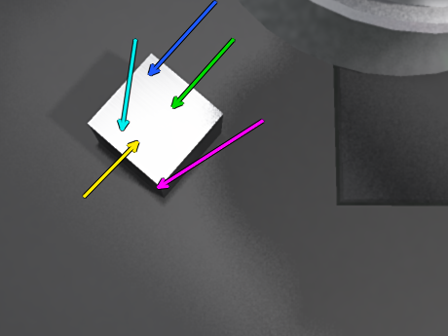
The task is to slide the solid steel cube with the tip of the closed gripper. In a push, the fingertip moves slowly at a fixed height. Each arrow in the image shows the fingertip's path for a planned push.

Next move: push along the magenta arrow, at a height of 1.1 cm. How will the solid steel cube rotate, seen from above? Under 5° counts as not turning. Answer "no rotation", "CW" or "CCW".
CW
